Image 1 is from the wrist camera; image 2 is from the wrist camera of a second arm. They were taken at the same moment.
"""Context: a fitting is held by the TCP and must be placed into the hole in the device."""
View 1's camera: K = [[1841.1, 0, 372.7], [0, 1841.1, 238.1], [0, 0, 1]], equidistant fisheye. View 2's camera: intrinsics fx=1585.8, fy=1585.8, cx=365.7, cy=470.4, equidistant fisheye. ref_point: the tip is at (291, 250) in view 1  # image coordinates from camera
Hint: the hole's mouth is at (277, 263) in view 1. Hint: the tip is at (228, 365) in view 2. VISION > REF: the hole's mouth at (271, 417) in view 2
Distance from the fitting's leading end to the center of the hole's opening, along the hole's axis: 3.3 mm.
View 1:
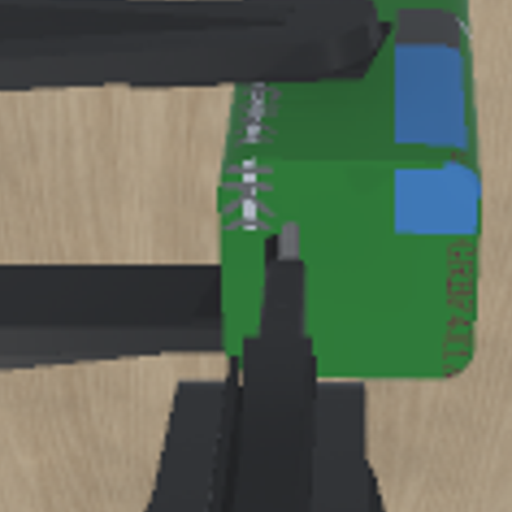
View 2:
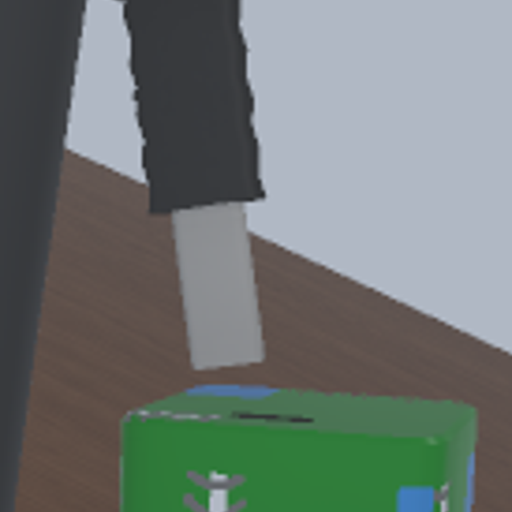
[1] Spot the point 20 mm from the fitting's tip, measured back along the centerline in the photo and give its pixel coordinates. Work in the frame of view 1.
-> (282, 355)

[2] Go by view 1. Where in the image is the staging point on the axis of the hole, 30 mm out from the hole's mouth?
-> (255, 491)

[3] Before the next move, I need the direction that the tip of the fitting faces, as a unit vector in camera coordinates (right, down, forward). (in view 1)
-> [-0.01, -0.38, 0.92]

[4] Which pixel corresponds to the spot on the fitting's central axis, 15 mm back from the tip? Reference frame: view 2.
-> (200, 154)

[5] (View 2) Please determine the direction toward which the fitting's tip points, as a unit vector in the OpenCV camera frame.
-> [0.13, 0.99, 0.11]

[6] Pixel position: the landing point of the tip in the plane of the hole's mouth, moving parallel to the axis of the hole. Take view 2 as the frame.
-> (227, 411)

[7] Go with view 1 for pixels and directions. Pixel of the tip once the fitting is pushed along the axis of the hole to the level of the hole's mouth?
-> (292, 228)

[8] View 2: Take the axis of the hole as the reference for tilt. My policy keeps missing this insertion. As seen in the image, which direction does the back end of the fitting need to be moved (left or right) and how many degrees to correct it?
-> Right, 10 degrees

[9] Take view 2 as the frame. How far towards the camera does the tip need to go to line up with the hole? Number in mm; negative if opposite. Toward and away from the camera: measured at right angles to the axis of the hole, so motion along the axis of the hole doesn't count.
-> 2.2

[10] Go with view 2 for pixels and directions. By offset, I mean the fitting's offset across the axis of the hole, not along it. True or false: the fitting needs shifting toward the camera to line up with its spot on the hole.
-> True

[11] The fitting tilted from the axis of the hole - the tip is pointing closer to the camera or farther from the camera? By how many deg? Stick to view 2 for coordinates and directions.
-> 4° closer

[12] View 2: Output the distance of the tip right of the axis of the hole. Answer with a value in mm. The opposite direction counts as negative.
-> -3.1

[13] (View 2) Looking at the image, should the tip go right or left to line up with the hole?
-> right
